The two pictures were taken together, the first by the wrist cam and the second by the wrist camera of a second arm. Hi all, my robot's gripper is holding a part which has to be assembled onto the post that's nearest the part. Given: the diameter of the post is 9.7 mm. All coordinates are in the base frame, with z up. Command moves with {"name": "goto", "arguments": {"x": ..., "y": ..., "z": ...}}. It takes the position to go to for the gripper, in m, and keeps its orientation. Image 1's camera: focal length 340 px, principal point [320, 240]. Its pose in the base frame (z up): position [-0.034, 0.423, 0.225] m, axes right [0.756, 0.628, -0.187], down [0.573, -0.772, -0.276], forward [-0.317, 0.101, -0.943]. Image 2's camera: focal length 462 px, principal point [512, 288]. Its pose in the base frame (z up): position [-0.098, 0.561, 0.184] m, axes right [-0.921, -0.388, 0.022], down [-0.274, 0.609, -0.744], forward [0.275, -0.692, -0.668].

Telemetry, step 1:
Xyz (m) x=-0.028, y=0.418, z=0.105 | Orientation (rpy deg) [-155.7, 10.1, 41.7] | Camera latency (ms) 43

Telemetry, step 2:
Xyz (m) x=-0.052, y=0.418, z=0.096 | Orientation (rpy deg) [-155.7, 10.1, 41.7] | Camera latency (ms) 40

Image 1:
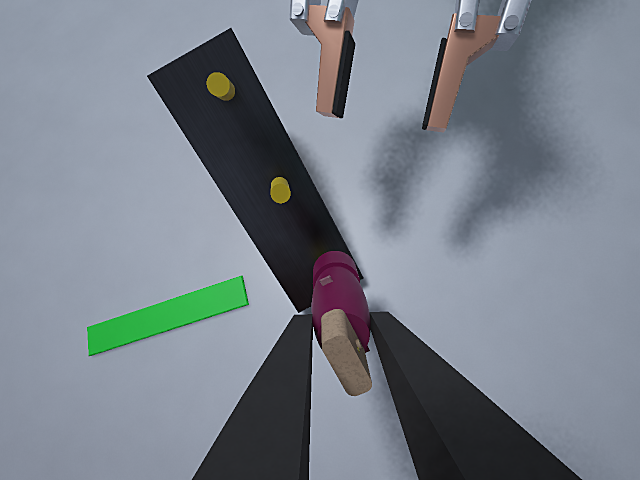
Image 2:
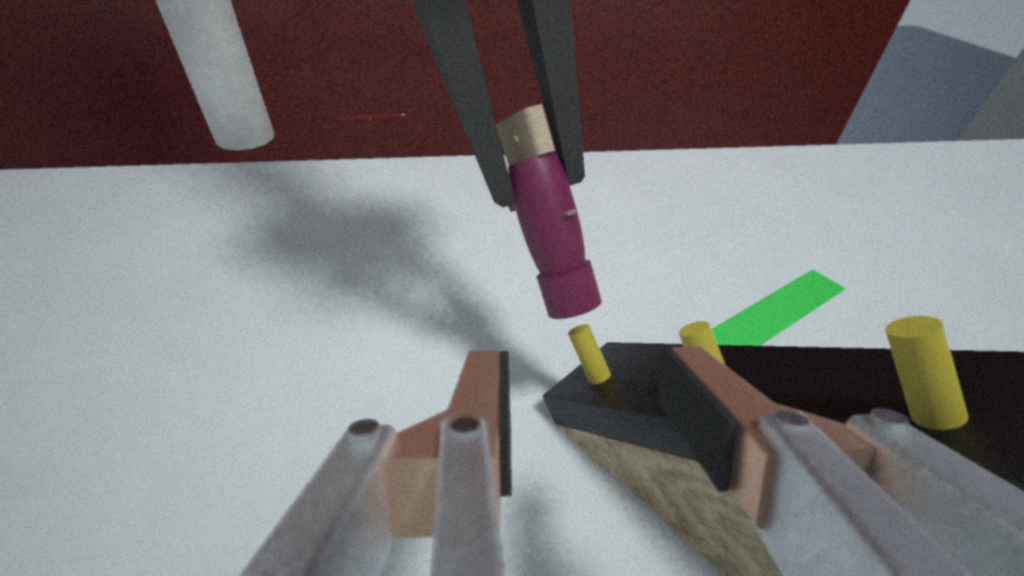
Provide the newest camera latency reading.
40 ms
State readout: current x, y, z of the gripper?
x=-0.052, y=0.418, z=0.096
